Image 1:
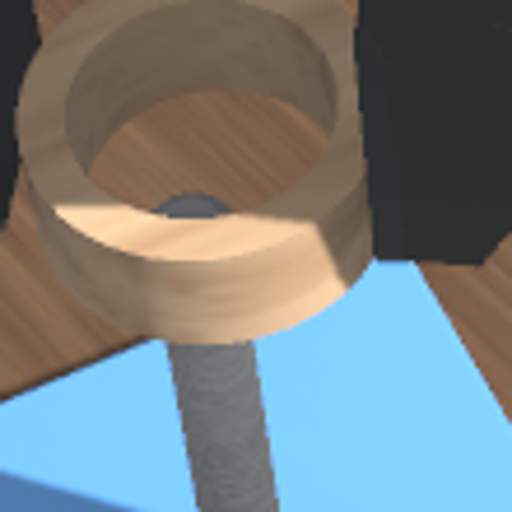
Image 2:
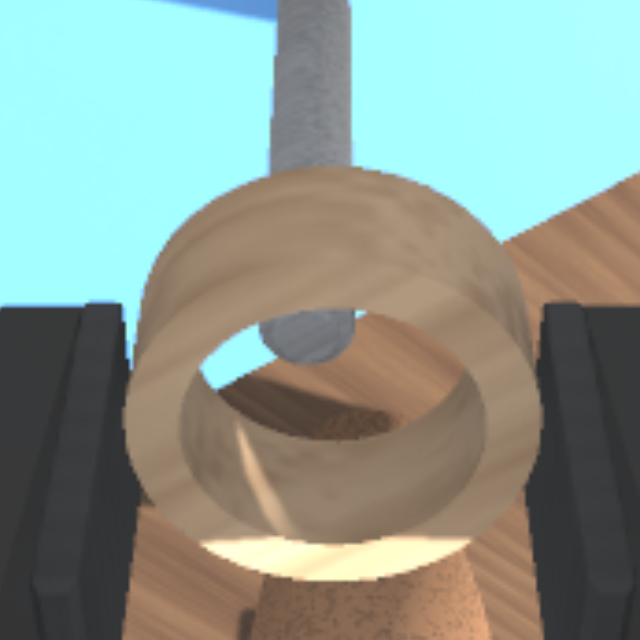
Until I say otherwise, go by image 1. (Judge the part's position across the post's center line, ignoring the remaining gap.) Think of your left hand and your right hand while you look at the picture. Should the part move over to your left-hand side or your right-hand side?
It should move over to the left-hand side.
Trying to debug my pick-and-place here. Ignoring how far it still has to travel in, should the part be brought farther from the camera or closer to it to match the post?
Closer
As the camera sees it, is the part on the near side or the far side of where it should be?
the far side
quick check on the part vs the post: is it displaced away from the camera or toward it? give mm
away from the camera, 1 mm
